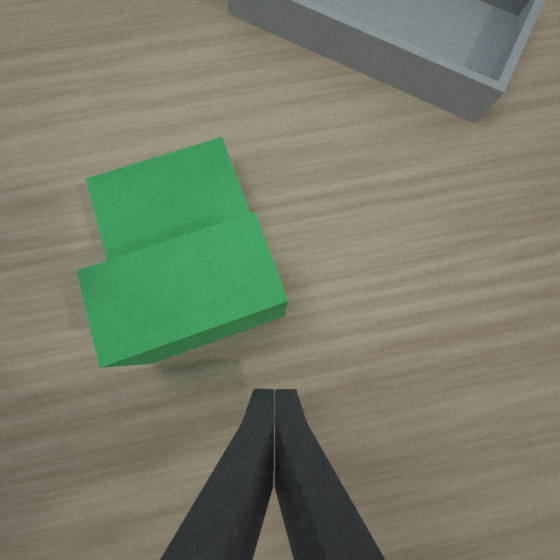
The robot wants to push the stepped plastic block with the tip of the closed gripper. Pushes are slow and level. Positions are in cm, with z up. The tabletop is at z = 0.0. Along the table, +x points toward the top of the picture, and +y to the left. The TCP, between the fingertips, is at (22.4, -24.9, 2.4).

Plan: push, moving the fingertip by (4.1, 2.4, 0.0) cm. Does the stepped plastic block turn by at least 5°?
No.

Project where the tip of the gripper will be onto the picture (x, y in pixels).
(206, 296)

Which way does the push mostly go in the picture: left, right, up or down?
up

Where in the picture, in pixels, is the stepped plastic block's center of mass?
(188, 262)
